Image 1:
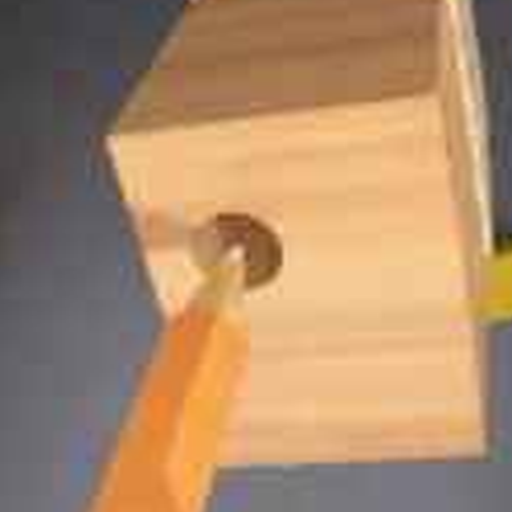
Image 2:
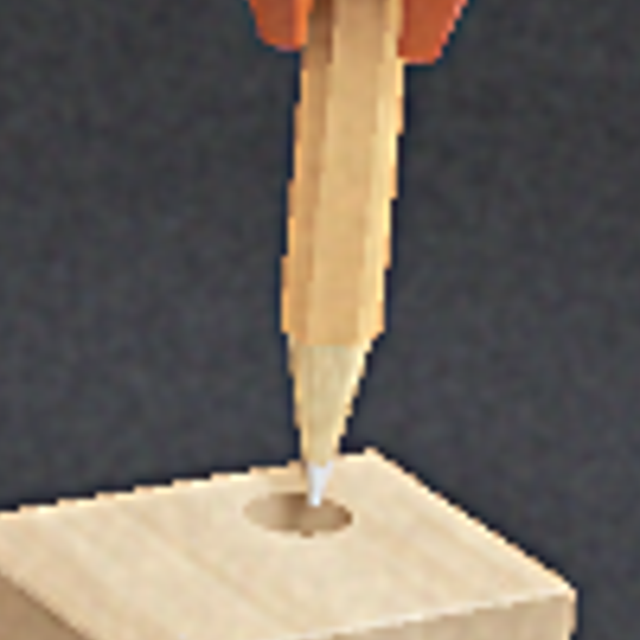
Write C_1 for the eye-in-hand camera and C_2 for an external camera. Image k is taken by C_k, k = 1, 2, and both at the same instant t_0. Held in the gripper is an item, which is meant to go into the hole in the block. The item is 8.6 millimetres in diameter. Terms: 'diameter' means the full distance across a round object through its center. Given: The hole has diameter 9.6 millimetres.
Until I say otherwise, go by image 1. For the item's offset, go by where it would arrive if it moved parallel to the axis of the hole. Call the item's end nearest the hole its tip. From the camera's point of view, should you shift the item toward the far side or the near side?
The far side
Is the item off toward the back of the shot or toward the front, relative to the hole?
Toward the front
